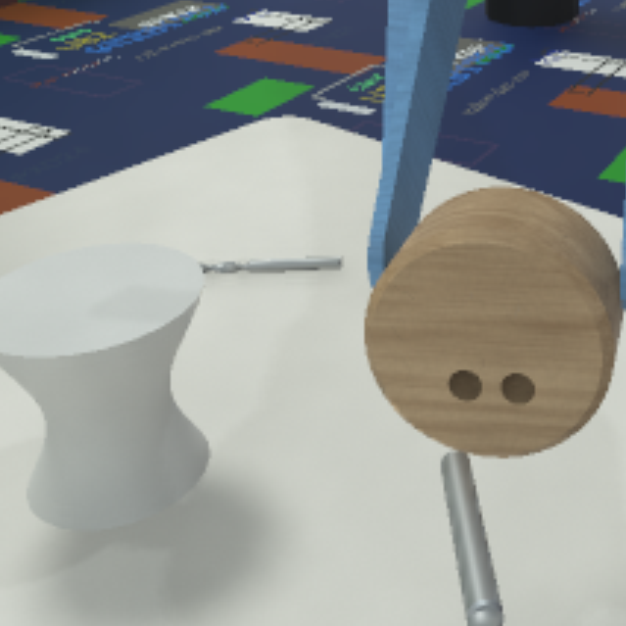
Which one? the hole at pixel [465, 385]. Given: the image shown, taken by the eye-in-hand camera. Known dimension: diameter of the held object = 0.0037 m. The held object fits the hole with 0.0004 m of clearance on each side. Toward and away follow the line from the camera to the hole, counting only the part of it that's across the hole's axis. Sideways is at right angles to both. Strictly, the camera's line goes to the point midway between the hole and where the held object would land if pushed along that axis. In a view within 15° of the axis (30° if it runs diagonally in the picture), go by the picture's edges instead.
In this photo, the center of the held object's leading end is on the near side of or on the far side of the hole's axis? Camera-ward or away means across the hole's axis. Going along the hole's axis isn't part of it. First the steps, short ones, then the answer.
Leading end at (454, 462), hole at (465, 385)
Gap along the axis ≈ 9.9 mm
Pushed straight in, it lands at (472, 418)
Its miss has a component of 27.1 px to the far side
Scale that way ≈ 6.52 px/mm
Offset = 27.1 / 6.52 = 4.2 mm
Answer: Far side

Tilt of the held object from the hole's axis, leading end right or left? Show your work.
Leading end at (454, 462)
20 mm back along its center line: (475, 567)
If it were straight, that would be at (409, 573)
The difference has a component of 58.0 px right
At about 9.47 px/mm, that's 58.0 / 9.47 = 6.1 mm
Its rear end leans asin(6.1 / 20) = 18° that way, so its leading end points left
Answer: Left

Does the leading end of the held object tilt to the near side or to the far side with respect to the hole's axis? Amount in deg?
9° to the far side

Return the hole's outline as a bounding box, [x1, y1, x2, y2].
[448, 370, 482, 400]

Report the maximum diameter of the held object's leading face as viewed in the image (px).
30

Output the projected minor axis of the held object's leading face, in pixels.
26

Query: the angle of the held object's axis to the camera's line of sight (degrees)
33
